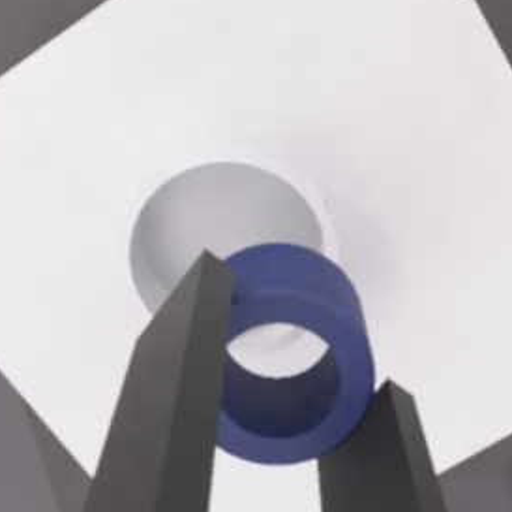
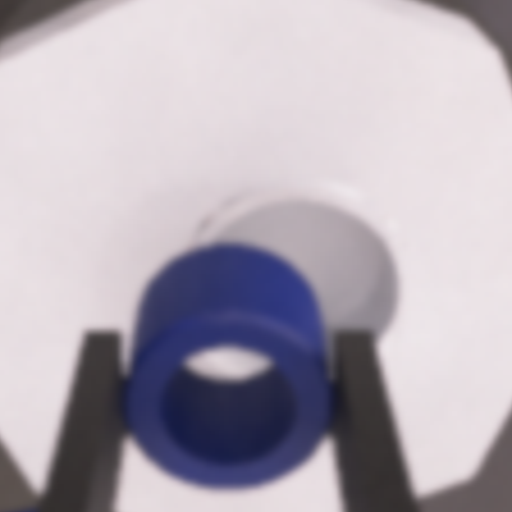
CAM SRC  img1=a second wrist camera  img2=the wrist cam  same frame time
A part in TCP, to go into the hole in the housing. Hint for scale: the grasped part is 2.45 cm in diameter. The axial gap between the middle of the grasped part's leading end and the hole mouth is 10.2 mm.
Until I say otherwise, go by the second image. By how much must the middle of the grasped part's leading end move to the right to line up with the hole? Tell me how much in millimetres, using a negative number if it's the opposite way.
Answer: +9
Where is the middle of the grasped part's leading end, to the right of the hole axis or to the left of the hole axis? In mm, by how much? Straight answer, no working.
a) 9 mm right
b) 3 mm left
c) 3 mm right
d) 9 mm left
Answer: d
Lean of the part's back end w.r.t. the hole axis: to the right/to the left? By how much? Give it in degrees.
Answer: 0.0°
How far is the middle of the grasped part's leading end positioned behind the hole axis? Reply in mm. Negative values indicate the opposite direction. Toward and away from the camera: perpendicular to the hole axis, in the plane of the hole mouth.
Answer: -1
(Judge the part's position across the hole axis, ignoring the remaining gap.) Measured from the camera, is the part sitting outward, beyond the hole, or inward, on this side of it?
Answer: Inward
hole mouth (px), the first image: (228, 260)
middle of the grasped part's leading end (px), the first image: (277, 326)
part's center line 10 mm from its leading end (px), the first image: (277, 355)
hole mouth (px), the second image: (296, 294)
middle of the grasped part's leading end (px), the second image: (228, 326)
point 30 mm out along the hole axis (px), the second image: (313, 422)
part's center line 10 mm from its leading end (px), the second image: (228, 368)
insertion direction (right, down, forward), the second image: [0.00, -0.40, 0.92]
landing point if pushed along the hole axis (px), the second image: (228, 289)
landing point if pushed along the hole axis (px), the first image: (276, 300)
